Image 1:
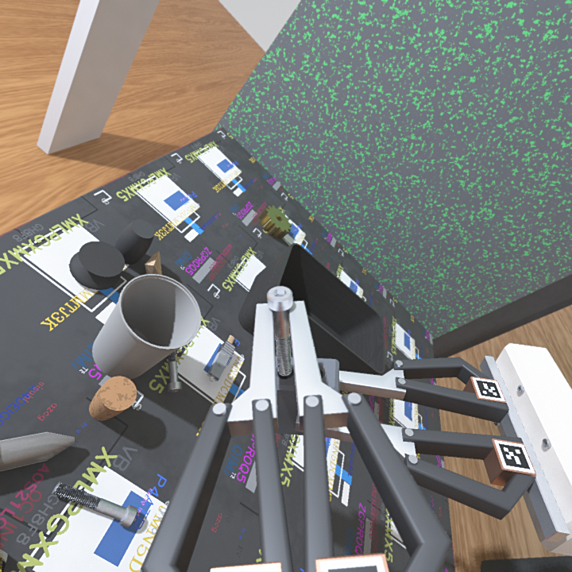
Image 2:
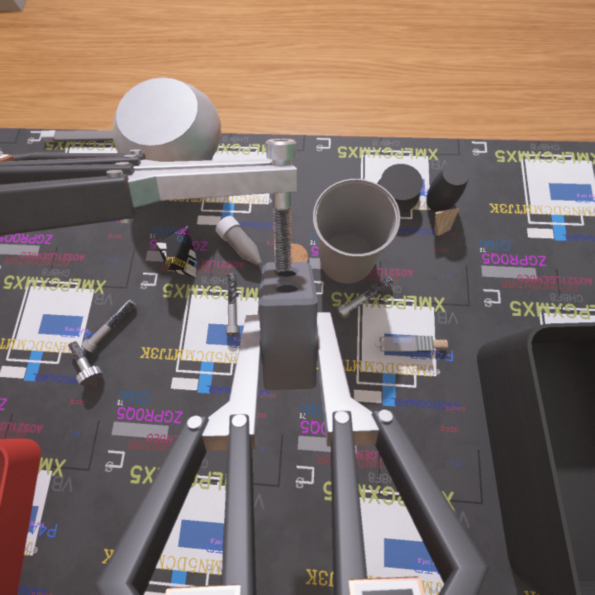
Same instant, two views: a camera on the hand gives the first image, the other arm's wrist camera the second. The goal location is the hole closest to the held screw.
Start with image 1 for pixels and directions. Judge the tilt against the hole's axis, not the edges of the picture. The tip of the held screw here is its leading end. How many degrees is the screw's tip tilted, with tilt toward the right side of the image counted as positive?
-3°

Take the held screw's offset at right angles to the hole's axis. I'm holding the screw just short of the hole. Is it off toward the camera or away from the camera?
It's off toward the camera.

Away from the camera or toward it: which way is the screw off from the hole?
toward
